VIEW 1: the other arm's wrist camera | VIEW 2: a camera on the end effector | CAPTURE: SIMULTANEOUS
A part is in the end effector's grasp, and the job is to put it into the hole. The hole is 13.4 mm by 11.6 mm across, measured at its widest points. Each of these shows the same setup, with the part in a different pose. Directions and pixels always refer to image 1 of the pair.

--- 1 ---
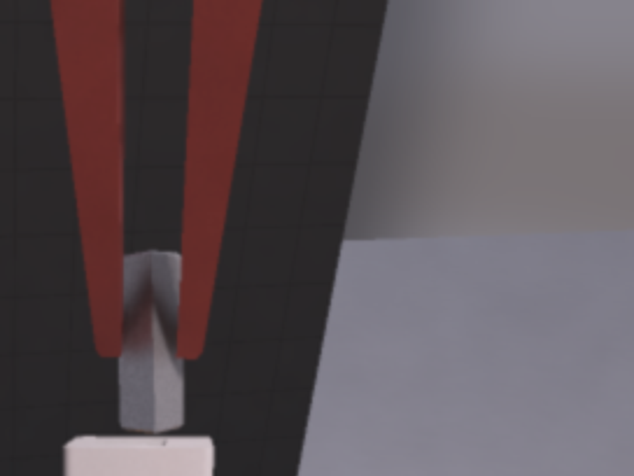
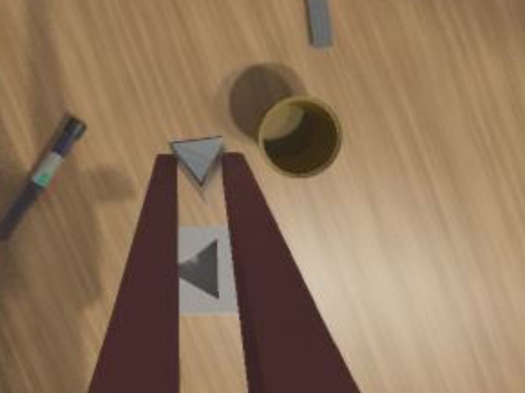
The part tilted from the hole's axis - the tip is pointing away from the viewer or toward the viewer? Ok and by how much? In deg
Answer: Away, 2°
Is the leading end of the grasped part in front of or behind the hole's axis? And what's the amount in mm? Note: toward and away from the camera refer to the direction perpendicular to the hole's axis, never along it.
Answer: Behind, 20.2 mm
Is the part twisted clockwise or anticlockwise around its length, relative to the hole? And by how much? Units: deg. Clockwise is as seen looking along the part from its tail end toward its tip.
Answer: Clockwise, 25°
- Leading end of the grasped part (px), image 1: [153, 430]
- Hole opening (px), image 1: [140, 442]
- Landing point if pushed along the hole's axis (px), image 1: [153, 432]

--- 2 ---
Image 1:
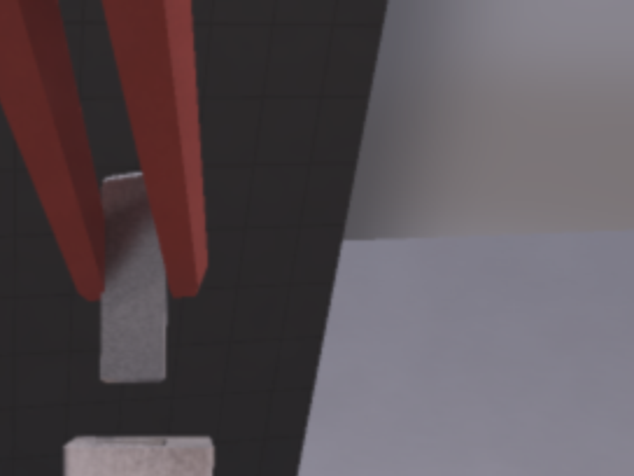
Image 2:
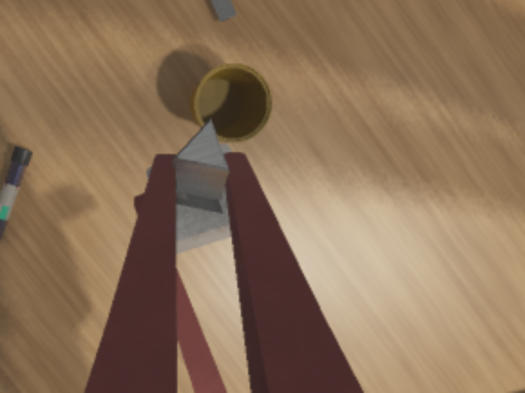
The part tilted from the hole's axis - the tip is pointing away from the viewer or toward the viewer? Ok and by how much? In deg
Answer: 0°
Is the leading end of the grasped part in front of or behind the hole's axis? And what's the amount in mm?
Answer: Behind, 0.3 mm
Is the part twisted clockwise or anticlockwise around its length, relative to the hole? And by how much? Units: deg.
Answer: 0°
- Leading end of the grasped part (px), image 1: [142, 382]
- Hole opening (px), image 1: [140, 442]
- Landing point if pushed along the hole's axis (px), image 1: [141, 441]

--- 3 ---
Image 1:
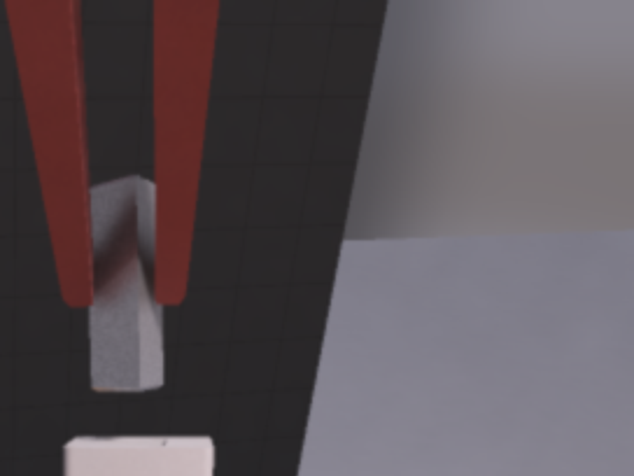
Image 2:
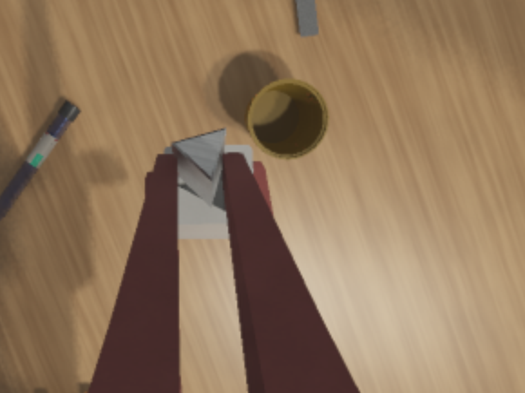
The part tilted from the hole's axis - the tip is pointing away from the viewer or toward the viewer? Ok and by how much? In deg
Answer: Away, 1°
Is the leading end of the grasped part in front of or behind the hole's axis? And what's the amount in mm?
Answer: In front, 1.1 mm
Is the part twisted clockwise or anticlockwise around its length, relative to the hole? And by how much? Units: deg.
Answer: Clockwise, 16°
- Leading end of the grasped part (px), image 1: [131, 389]
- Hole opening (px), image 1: [140, 442]
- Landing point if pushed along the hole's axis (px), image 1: [130, 442]

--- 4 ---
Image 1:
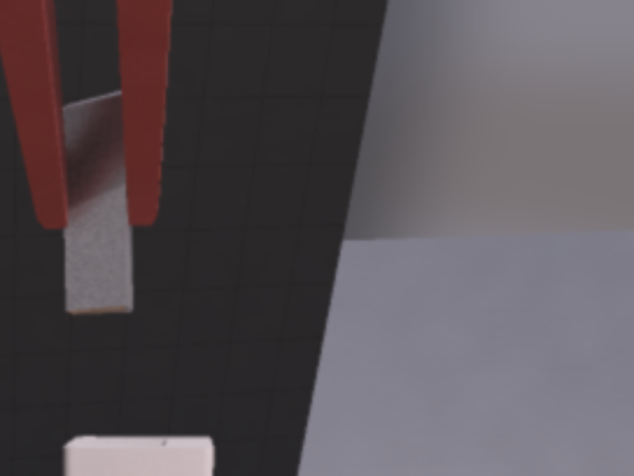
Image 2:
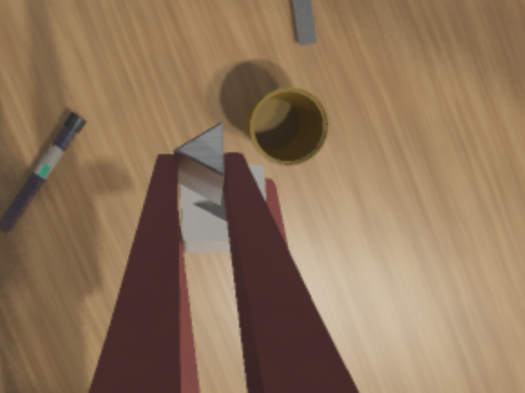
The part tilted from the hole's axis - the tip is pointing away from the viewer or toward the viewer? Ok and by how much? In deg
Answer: 0°
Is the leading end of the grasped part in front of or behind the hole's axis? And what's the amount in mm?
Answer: Behind, 1.4 mm
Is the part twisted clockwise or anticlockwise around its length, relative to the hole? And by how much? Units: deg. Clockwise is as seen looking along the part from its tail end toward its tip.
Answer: Clockwise, 1°
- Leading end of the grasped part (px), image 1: [108, 312]
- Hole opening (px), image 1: [140, 442]
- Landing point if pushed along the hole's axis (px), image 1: [107, 441]

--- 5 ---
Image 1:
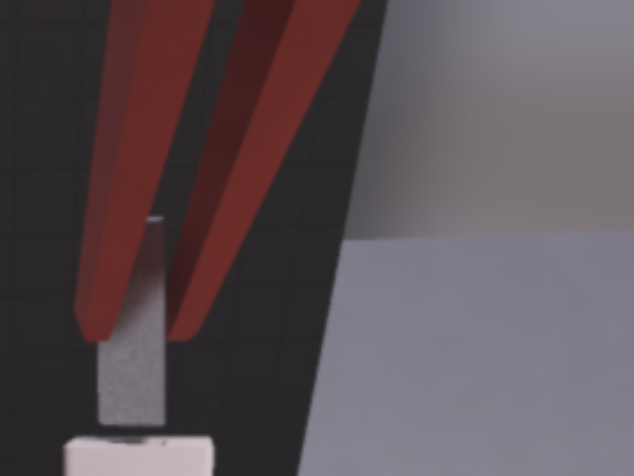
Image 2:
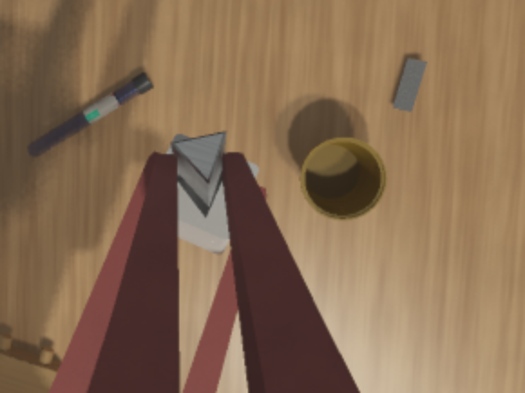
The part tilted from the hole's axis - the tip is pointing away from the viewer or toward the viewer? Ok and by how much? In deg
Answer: Away, 4°
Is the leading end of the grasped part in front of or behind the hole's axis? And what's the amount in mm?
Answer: Behind, 0.6 mm
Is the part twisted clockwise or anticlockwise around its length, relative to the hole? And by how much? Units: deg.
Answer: Anticlockwise, 5°
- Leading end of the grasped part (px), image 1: [141, 423]
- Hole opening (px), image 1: [140, 442]
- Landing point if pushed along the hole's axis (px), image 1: [140, 441]
